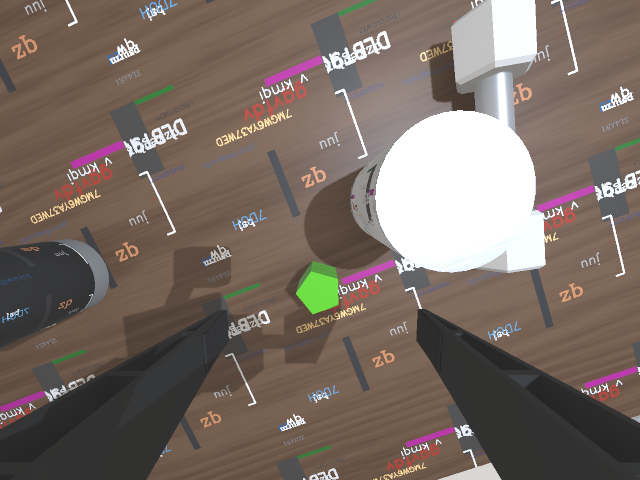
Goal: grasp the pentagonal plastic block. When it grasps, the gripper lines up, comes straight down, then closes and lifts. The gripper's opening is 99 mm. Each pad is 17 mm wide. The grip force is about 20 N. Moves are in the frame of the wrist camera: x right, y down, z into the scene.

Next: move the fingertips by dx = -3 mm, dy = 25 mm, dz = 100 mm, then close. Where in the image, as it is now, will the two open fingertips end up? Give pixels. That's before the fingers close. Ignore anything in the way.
(264, 316) and (372, 315)

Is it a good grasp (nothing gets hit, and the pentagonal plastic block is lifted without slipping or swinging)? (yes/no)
no

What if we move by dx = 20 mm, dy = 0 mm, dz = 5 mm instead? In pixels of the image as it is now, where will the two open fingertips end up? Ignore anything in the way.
(268, 322) and (450, 322)

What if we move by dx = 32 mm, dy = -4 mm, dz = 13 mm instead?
(291, 311) and (463, 310)

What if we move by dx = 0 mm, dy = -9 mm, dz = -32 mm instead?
(198, 330) and (445, 329)

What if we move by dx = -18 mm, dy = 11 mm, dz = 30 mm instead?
(217, 326) and (371, 326)
